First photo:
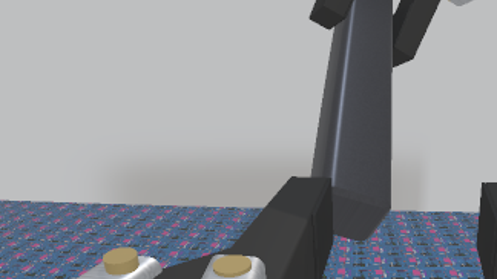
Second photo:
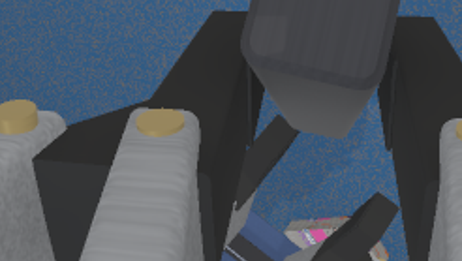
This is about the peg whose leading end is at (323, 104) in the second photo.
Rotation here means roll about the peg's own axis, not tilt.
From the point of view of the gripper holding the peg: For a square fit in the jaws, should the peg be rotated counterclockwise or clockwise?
Counterclockwise
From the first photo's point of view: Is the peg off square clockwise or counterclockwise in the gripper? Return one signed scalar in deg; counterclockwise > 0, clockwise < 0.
11.5
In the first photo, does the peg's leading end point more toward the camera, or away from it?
Toward
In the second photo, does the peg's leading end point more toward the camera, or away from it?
Away
